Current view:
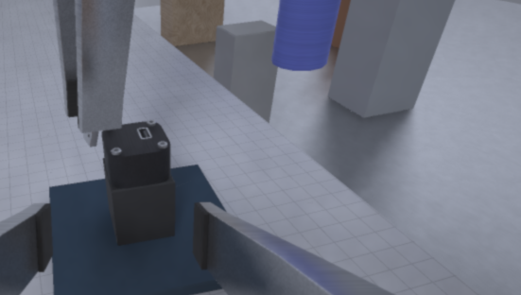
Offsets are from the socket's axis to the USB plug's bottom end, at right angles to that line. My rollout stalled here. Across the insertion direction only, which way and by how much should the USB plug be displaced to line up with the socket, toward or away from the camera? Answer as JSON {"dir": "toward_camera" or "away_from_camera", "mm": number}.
{"dir": "away_from_camera", "mm": 7.5}
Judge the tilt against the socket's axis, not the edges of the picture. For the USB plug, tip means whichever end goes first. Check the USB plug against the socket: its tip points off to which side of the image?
Left
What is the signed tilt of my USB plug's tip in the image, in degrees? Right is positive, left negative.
-15°
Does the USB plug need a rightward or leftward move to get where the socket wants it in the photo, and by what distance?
Rightward, 33.6 mm
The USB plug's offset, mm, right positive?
-33.6 mm
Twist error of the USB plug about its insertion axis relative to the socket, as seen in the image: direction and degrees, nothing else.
counterclockwise 14°
